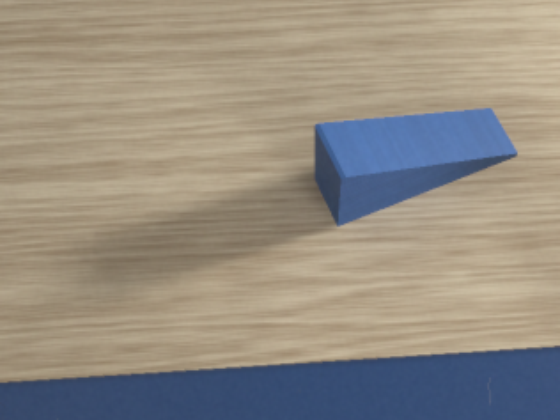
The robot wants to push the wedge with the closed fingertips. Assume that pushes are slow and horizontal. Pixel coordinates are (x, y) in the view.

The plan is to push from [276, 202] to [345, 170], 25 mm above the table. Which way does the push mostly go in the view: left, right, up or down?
right

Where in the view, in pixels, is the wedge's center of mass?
[393, 160]

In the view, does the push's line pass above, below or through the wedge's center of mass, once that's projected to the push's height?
Through it

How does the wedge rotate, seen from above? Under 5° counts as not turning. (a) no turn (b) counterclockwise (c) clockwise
a
